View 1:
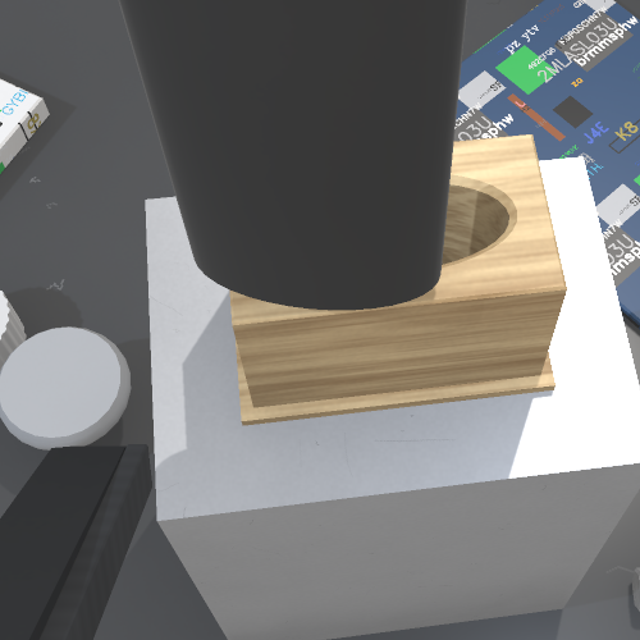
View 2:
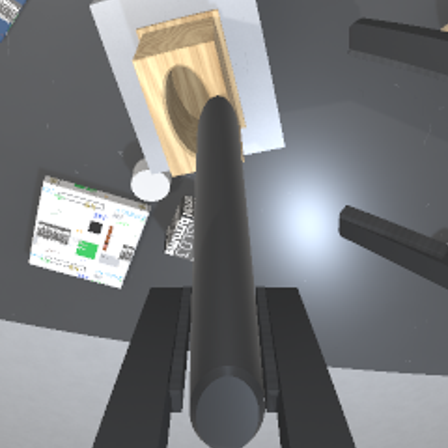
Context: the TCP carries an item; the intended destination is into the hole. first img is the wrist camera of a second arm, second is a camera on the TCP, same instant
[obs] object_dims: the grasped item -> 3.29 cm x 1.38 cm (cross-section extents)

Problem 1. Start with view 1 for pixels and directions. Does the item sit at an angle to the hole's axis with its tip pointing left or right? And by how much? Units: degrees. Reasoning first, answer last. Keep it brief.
Tip at [317, 267]
30 mm back along its center line: [303, 129]
If it were straight, that would be at [303, 129]
The difference has a component of 0.0 px left
At about 9.18 px/mm, that's 0.0 / 9.18 = 0.0 mm
Its back end leans asin(0.0 / 30) = 0° that way
=> 0°
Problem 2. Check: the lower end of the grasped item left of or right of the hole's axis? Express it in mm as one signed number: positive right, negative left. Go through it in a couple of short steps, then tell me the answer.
Tip at [317, 267], hole at [389, 223]
Gap along the axis ≈ 1.2 mm
Pushed straight in, it lands at [318, 272]
Its miss has a component of 73.4 px left
Scale that way ≈ 7.37 px/mm
Offset = 73.4 / 7.37 = 10.0 mm
=> -10.0
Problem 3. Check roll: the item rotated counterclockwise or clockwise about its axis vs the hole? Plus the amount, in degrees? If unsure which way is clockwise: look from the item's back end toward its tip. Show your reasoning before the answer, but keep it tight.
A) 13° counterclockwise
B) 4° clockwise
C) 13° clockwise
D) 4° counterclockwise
Across its tip, its midline runs from [207, 257] to [428, 277]
Matched to the hole, that would run from [205, 279] to [427, 256]
So it's rolled about 13° clockwise
=> C
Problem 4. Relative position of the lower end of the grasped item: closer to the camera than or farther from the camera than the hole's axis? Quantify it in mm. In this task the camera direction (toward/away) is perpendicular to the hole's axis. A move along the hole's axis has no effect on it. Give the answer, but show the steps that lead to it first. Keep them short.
View 1: tip at [317, 267], hole at [389, 223]
View 2: tip at [218, 138], hole at [191, 114]
Let g be the gap along the axis, d the offset away from view 1's camera, and s the offset to the right in view 1
s ≈ -10.0 mm
In view 1 it looks -6.0 mm out along the axis: 0.53 g + 0.84 d + 0.05 s = -6.0
In view 2 it looks 9.4 mm across the axis (right is positive): -0.97 d - 0.24 s = 9.4
Solving: g = 1.1 mm, d = -7.2 mm
=> 7.2 mm closer
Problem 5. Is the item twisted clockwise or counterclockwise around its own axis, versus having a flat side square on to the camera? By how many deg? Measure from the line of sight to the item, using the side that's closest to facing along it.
12° clockwise
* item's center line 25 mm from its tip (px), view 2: [219, 181]
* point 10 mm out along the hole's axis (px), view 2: [190, 128]
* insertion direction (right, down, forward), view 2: [-0.02, -0.67, 0.75]
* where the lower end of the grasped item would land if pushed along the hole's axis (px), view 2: [218, 137]
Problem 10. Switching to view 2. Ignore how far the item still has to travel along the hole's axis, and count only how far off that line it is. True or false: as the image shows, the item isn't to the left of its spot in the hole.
True
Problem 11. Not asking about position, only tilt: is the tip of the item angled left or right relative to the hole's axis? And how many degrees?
0°
